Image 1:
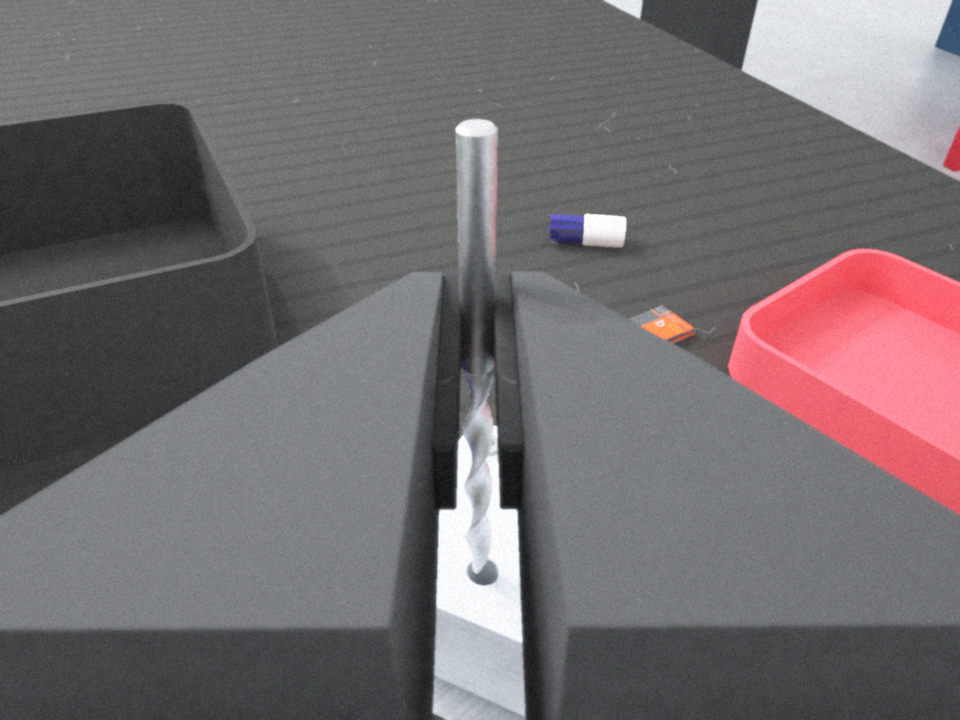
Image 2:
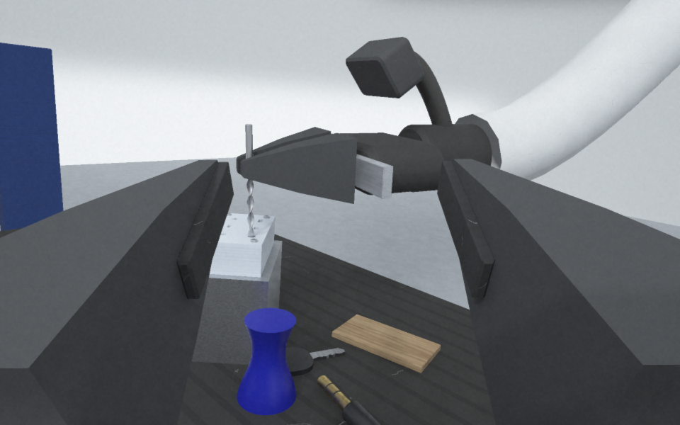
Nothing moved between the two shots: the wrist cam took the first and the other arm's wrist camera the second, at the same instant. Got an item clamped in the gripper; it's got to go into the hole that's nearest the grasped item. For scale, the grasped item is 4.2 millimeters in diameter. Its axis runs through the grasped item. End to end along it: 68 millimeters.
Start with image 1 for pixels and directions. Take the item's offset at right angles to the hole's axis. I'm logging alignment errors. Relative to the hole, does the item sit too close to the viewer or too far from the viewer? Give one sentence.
It sits too far from the viewer.
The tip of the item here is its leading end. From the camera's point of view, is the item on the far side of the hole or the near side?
The far side
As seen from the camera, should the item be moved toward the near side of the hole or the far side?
near
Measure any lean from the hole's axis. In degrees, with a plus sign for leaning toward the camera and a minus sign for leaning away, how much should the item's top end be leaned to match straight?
+3°
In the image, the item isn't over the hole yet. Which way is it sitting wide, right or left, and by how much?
Left, 0.8 mm
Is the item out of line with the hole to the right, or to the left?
left
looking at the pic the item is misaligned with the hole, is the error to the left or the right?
to the left
